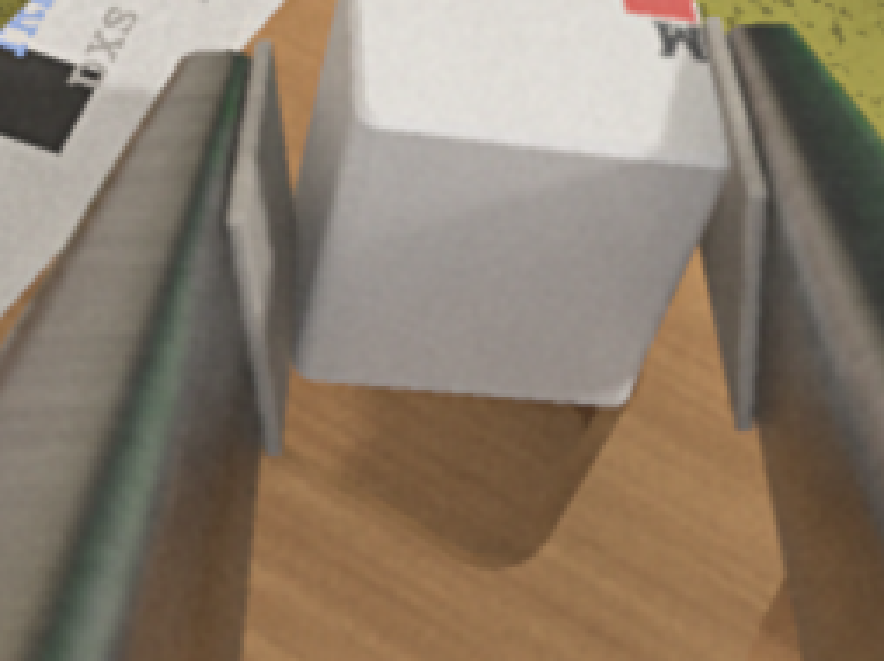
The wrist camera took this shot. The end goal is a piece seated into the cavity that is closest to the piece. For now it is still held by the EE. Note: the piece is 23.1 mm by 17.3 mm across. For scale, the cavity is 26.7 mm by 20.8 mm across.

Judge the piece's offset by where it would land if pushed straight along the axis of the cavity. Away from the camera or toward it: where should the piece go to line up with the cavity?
Away from it
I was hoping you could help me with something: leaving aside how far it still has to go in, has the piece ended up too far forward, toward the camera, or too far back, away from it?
forward
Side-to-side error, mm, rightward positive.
1.3 mm
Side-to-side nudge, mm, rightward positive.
-1.3 mm
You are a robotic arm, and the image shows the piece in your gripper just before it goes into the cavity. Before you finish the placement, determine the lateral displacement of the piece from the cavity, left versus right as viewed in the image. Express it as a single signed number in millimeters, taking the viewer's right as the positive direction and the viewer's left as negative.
+1.3 mm
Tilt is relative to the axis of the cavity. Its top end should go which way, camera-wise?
Toward the camera.
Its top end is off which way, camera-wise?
Away from the camera.
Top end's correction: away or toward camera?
toward
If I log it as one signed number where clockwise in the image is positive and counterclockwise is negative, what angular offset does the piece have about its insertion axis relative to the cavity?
-31.8°
